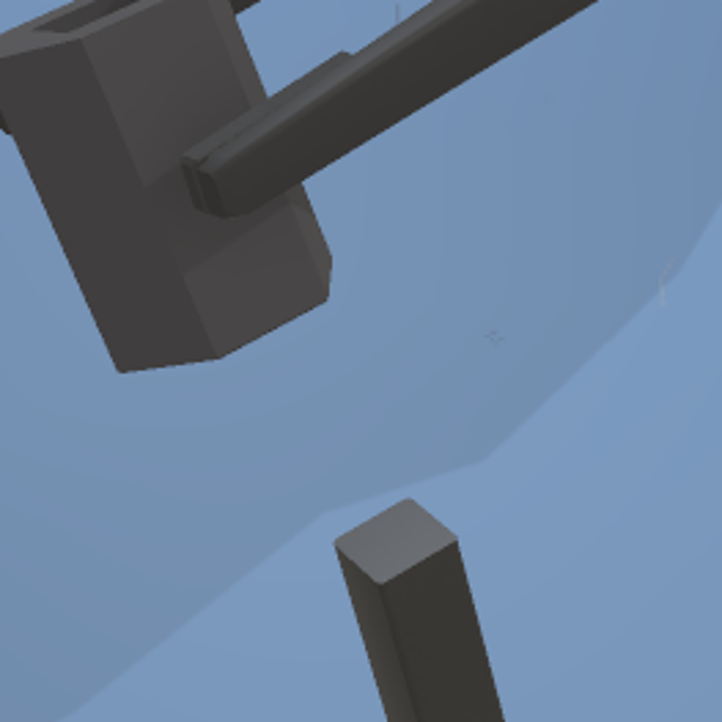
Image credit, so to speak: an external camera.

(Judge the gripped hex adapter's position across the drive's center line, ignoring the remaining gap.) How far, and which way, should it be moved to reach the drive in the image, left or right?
9.0 mm right

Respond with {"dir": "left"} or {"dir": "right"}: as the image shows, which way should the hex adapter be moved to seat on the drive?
{"dir": "right"}

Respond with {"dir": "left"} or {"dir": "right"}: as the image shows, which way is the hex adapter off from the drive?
{"dir": "left"}

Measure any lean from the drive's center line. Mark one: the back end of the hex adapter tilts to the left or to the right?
left

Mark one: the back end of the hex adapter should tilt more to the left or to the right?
right

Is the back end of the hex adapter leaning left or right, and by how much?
Left, 6°

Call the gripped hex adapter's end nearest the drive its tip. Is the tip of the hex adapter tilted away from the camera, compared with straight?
No

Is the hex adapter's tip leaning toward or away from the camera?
It's leaning toward the camera.

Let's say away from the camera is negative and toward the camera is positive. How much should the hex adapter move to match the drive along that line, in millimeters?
-3.1 mm

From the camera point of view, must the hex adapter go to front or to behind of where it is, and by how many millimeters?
To behind, 3.1 mm

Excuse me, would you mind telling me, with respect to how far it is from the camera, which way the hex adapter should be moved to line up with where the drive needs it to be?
Farther from the camera
